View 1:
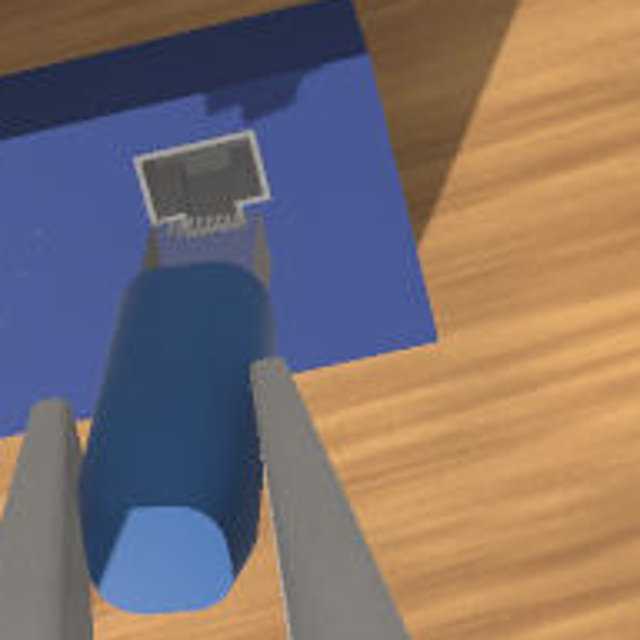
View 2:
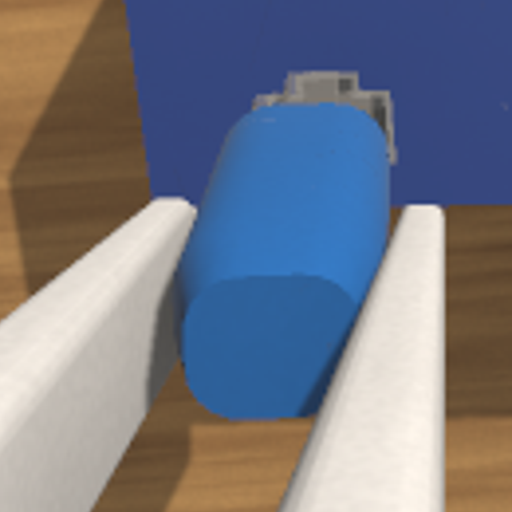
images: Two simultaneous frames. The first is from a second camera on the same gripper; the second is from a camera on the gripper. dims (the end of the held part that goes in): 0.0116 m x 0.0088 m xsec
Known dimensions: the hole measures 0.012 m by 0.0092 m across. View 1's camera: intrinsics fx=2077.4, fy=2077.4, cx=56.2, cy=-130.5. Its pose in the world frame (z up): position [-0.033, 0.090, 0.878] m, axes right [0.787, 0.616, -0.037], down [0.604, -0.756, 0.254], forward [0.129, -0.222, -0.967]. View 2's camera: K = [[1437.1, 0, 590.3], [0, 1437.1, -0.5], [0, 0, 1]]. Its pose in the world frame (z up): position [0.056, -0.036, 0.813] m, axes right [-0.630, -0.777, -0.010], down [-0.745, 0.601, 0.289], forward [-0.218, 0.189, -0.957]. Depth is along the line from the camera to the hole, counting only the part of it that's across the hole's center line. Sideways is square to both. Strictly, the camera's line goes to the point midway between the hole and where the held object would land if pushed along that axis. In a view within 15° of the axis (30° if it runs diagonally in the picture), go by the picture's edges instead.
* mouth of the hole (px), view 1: (202, 178)
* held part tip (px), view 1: (211, 241)
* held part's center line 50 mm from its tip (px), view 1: (160, 550)
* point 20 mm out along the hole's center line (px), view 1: (208, 258)
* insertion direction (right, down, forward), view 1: [0.04, -0.25, 0.97]
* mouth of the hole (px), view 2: (331, 128)
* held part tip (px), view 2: (315, 122)
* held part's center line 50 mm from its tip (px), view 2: (275, 339)
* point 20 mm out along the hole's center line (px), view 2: (293, 207)
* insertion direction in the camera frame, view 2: [0.01, -0.29, 0.96]
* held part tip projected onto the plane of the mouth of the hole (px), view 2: (330, 95)
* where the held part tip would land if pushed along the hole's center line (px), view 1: (209, 210)
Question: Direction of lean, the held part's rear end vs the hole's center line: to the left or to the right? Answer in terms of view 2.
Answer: right
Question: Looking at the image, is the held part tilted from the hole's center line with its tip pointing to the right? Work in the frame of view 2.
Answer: no
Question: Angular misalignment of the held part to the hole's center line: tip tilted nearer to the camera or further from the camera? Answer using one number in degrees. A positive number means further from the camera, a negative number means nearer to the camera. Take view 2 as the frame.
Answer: 7
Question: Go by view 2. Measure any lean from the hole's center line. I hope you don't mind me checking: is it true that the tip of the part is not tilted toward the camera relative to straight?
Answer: Yes
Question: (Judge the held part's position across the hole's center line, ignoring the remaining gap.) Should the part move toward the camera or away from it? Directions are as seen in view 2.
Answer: away
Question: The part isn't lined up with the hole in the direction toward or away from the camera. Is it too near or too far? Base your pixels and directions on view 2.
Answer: Too near
